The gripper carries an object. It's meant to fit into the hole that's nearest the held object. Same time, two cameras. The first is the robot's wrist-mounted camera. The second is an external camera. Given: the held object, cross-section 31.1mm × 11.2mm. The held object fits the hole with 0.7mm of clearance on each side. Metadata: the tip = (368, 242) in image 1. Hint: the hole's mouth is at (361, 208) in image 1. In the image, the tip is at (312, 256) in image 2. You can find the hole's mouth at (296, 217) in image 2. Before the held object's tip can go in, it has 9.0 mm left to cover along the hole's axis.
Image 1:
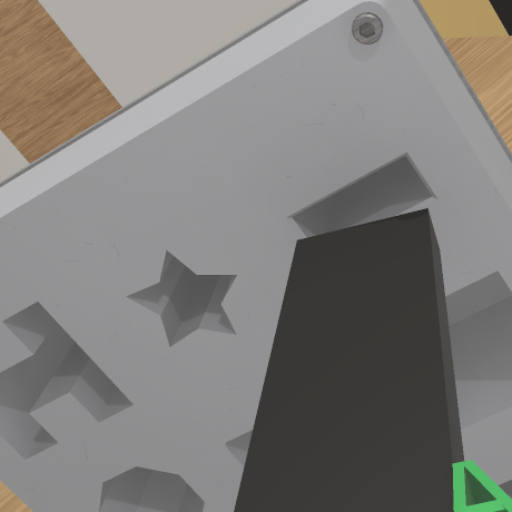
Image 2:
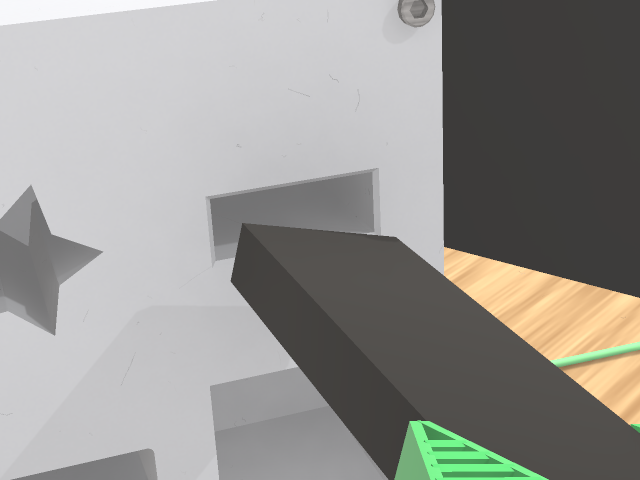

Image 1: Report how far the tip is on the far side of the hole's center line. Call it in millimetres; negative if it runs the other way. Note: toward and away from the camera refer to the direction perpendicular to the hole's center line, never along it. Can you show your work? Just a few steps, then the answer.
Image 1: tip at (368, 242), hole at (361, 208)
Image 2: tip at (312, 256), hole at (296, 217)
Let g be the gap along the axis, d the offset away from image 1's camera, and s the offset to the right in image 1
s ≈ 2.8 mm
In image 1 it looks 7.4 mm out along the axis: 0.49 g + 0.87 d - 0.01 s = 7.4
In image 2 it looks -2.6 mm across the axis (right is positive): -0.96 d + 0.27 s = -2.6
Solving: g = 9.0 mm, d = 3.5 mm
=> 3.5
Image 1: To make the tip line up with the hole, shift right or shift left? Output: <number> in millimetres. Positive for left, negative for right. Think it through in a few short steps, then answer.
Tip at (368, 242), hole at (361, 208)
Gap along the axis ≈ 9.0 mm
Pushed straight in, it lands at (371, 222)
Its miss has a component of 11.4 px right
Scale that way ≈ 4.12 px/mm
Offset = 11.4 / 4.12 = 2.8 mm
=> 2.8
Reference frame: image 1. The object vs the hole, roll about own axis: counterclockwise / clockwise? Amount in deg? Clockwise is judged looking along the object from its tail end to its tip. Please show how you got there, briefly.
Across its tip, its midline runs from (309, 256) to (428, 227)
Matched to the hole, that would run from (317, 270) to (422, 213)
So it's rolled about 16° clockwise
=> Clockwise, 16°
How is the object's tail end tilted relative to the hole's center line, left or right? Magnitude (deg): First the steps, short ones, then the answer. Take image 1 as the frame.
Tip at (368, 242)
50 mm back along its center line: (360, 391)
If it were straight, that would be at (351, 397)
The difference has a component of 7.9 px right
At about 5.86 px/mm, that's 7.9 / 5.86 = 1.3 mm
Its tail end leans asin(1.3 / 50) = 1° that way, so its tip points left
=> Right, 1°
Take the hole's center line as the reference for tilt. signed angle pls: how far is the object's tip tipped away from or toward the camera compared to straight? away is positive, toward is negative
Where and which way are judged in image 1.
+2°
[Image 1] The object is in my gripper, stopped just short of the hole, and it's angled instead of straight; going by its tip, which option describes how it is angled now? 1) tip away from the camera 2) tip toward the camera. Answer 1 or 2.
1
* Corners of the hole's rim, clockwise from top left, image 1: (291, 219), (405, 157), (432, 198), (319, 257)
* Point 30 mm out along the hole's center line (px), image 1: (351, 280)
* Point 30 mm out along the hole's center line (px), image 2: (351, 277)
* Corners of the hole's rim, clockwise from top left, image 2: (211, 200), (374, 173), (376, 233), (216, 262)
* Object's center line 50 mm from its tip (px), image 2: (433, 375)
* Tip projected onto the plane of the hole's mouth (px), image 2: (297, 239)
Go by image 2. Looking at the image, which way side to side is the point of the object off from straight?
Left
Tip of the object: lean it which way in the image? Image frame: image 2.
Right
